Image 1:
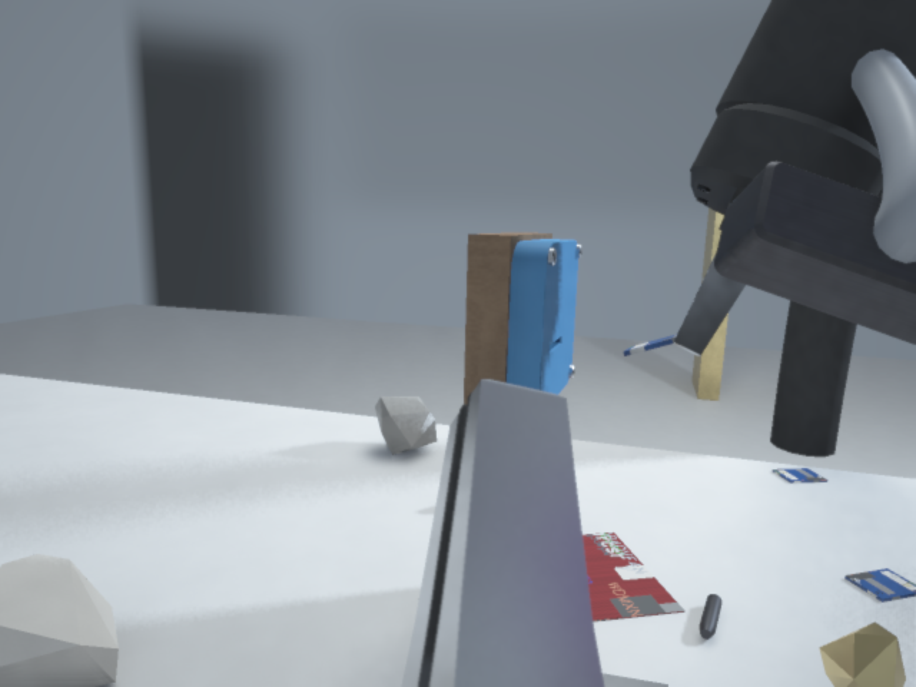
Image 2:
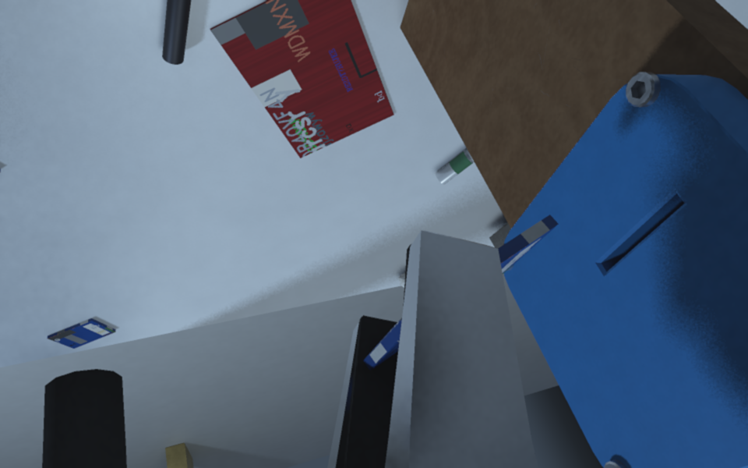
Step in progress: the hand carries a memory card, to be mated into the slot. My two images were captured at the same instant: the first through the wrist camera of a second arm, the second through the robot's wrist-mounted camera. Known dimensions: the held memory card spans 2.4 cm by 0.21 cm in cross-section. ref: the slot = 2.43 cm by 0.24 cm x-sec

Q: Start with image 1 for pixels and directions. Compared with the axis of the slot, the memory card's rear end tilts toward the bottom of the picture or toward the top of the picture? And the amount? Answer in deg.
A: up, 21 deg
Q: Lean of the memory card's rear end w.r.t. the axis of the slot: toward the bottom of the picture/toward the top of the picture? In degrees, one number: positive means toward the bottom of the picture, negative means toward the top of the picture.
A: -21
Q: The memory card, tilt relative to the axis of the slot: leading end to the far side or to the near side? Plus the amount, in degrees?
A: far side, 4 deg
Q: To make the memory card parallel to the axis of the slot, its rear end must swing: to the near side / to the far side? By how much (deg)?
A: far side, 4 deg
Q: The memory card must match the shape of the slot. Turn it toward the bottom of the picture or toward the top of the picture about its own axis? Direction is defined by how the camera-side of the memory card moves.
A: down
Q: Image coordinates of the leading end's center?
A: [627, 351]
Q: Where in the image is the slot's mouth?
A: [555, 344]
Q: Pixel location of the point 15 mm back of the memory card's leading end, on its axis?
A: [663, 341]
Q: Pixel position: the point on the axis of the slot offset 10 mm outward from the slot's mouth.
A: [578, 346]
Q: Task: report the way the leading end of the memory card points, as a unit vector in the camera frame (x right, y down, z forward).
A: [-0.88, 0.27, 0.39]
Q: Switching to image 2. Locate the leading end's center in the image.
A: [516, 254]
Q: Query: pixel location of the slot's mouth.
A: [636, 236]
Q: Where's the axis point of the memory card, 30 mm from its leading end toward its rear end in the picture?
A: [399, 334]
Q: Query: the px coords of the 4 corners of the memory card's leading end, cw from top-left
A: [481, 279], [550, 214], [559, 223], [488, 287]
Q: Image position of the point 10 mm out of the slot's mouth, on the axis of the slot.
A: [600, 241]
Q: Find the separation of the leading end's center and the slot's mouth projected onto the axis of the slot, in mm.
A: 30.6 mm
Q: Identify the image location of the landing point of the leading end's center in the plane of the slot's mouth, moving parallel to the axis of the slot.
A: [636, 236]
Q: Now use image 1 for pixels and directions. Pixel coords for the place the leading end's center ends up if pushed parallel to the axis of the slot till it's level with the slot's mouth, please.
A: [555, 344]
